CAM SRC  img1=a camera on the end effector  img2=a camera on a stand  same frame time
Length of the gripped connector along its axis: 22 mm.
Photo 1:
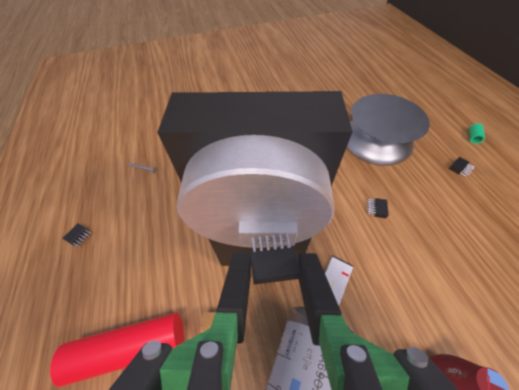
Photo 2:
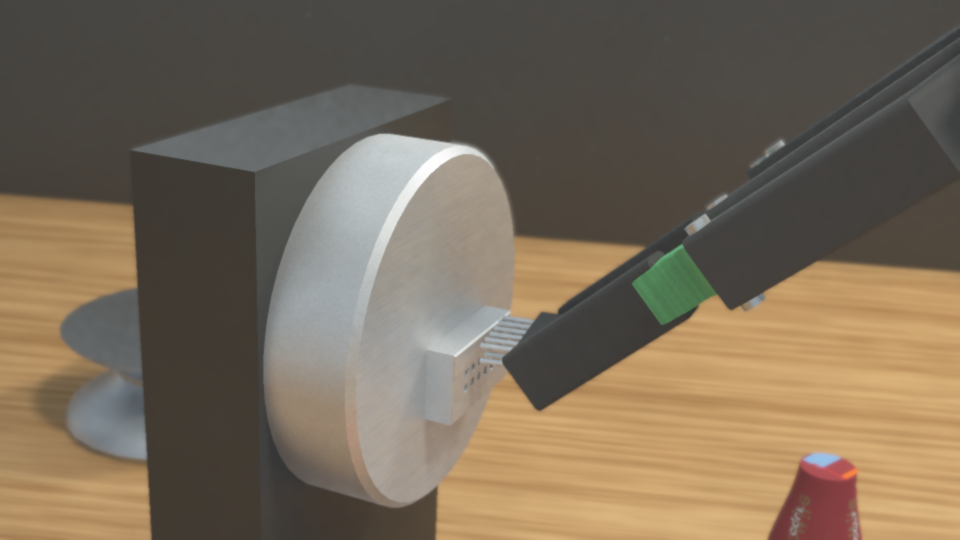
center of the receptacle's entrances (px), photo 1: (267, 239)
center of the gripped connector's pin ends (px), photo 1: (270, 237)
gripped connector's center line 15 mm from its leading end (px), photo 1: (274, 265)
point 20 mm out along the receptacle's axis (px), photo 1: (267, 277)
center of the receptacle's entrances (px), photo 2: (482, 366)
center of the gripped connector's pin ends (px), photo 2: (491, 338)
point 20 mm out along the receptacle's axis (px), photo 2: (564, 384)
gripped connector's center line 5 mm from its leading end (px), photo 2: (513, 342)
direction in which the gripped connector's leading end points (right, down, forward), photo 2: [-0.96, -0.13, 0.26]
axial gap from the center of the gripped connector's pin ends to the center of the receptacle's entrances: 1.4 mm
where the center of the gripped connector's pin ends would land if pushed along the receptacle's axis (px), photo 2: (486, 337)
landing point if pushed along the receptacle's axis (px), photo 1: (270, 234)
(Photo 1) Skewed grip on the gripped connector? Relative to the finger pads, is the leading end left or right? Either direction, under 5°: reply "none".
left
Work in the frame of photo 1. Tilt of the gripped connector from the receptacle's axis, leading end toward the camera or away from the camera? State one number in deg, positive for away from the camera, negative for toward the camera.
0
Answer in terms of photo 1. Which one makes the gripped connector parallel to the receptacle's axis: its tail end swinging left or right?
left
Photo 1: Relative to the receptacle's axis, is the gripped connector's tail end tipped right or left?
right
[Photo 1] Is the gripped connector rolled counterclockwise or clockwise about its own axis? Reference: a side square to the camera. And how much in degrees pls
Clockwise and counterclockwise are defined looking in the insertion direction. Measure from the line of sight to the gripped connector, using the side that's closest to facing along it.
clockwise, 4°
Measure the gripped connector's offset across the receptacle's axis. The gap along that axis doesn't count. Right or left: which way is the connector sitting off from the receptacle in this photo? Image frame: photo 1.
right
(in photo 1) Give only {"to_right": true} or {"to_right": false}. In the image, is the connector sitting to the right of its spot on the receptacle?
{"to_right": true}
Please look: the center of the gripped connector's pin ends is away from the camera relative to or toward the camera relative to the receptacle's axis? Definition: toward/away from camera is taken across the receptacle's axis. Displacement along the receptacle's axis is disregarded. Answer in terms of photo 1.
toward
